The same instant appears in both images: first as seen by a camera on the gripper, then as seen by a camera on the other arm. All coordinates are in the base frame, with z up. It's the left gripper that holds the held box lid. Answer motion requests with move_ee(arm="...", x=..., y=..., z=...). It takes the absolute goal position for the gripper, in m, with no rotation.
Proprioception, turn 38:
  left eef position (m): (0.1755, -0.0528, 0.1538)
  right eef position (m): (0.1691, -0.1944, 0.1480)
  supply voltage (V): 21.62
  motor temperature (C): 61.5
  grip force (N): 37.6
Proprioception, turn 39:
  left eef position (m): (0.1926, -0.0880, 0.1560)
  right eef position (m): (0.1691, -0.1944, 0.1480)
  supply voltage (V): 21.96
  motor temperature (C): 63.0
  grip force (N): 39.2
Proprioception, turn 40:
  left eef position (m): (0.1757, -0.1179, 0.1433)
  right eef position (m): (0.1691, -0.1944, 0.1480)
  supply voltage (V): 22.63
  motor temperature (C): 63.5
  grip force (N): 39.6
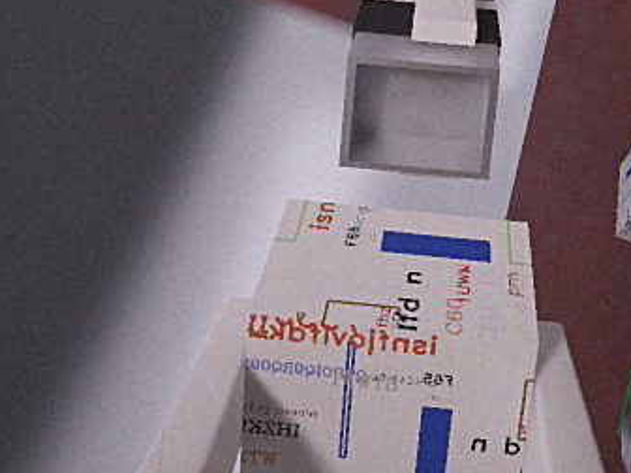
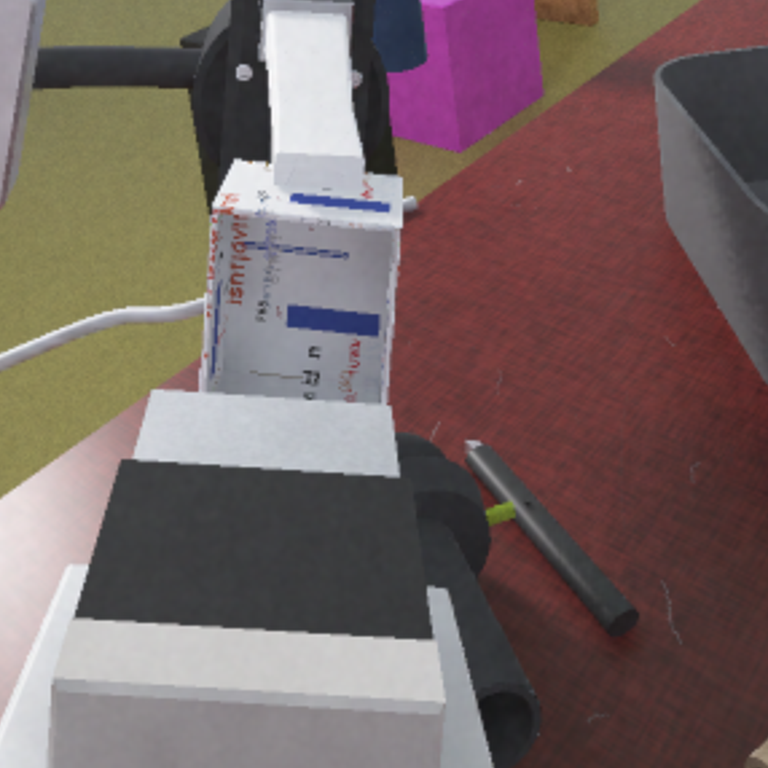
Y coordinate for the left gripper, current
-0.1179 m
